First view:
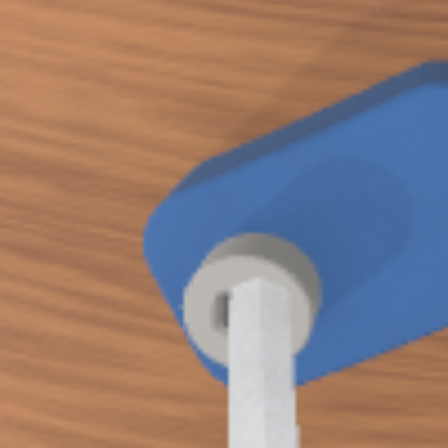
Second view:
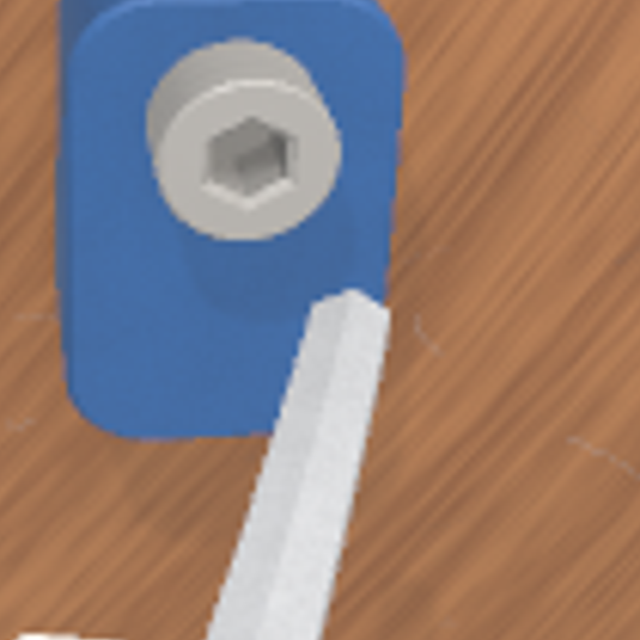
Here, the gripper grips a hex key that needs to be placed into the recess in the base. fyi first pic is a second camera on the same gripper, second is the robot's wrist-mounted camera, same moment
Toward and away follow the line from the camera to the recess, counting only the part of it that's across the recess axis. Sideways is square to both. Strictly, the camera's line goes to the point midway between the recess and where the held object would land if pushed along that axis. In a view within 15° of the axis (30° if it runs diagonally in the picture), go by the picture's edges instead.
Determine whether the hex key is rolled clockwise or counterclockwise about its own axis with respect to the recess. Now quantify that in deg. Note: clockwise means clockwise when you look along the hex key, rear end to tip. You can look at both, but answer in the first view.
0°

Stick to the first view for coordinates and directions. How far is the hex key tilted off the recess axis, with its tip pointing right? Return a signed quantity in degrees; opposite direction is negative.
-16

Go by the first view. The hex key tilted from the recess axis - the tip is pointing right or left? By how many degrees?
16° left

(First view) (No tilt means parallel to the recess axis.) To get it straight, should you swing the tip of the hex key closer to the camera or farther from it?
farther

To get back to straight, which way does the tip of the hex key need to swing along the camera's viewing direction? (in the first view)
Away from the camera

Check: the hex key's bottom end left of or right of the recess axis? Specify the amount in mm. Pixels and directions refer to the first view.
0.4 mm right

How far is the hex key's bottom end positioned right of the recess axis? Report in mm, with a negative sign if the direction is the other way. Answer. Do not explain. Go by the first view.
0.4

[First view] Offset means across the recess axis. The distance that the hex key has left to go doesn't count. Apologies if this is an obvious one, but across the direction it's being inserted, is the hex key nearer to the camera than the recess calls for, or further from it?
nearer

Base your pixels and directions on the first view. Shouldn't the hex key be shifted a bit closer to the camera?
No
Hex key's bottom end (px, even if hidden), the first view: [258, 298]
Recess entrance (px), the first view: [246, 315]
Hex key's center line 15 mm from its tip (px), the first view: [260, 377]
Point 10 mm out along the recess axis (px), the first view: [234, 342]
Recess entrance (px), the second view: [250, 164]
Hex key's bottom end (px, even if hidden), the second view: [351, 321]
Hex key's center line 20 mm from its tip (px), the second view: [319, 445]
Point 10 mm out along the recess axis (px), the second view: [267, 210]
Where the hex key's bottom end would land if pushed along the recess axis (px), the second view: [312, 232]
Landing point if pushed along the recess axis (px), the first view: [278, 253]
